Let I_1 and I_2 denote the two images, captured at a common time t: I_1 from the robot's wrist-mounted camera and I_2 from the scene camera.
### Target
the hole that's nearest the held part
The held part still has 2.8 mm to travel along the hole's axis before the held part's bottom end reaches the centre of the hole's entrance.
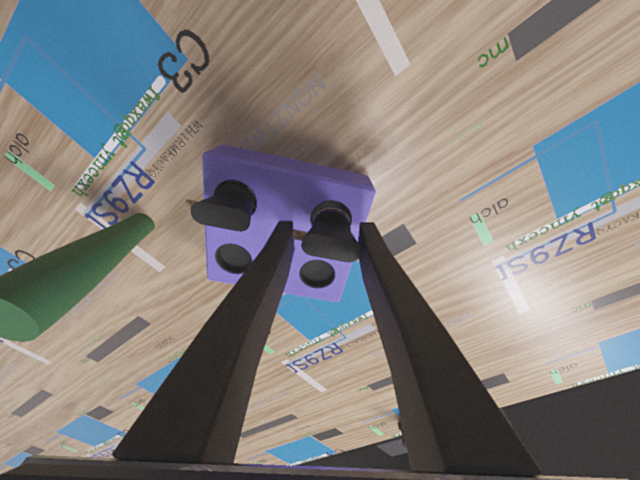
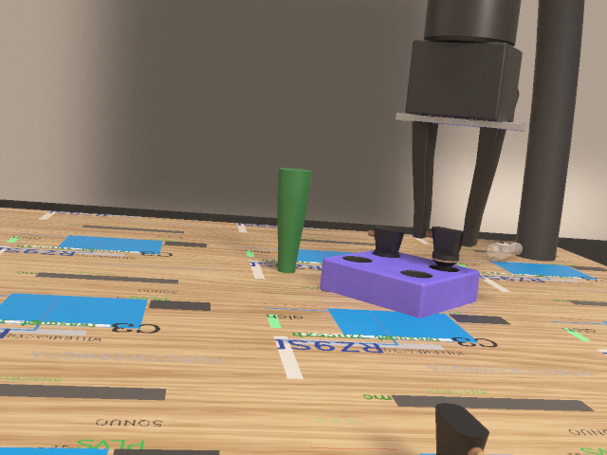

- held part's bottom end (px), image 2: (444, 265)
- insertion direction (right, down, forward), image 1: [0.03, -0.50, 0.86]
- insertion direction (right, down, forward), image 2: [-0.09, 0.99, 0.15]
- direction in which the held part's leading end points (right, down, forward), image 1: [0.03, -0.50, 0.86]
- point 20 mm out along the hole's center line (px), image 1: (331, 235)
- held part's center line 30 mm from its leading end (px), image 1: (331, 247)
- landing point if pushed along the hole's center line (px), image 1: (331, 220)
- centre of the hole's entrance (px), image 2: (444, 268)
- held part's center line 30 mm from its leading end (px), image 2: (448, 230)
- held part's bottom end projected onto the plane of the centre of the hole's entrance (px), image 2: (444, 268)
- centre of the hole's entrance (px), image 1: (331, 220)
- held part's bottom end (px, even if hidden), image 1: (331, 222)
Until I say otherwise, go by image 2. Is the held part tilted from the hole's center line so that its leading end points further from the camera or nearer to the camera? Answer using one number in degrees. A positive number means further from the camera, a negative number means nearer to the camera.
0
